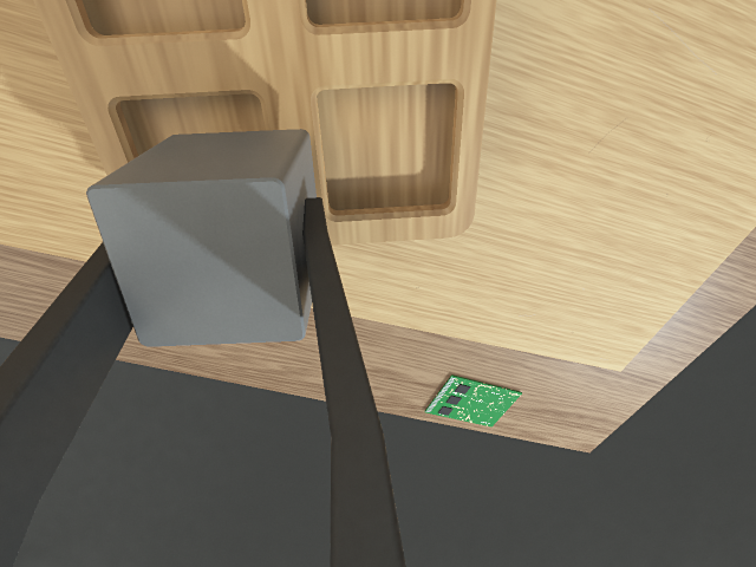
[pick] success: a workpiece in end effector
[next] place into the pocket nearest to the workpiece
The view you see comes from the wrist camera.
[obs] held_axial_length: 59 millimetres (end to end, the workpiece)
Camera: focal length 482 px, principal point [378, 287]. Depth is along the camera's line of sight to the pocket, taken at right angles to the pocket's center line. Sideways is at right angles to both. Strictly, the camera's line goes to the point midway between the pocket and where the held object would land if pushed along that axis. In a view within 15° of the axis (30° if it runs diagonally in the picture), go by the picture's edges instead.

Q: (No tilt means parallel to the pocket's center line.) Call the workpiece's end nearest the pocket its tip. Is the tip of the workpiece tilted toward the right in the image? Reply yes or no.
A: yes

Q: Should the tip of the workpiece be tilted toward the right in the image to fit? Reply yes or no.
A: no

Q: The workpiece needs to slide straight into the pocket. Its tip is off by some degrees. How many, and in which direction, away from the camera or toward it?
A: 6 degrees, away from the camera.

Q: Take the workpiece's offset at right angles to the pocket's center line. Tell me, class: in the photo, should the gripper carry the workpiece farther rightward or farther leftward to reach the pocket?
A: It should carry it farther leftward.

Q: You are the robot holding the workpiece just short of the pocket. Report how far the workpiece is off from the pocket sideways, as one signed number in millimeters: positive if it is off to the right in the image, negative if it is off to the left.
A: +20 mm

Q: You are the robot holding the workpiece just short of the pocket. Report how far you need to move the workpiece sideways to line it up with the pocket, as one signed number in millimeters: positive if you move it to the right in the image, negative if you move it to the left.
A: -20 mm
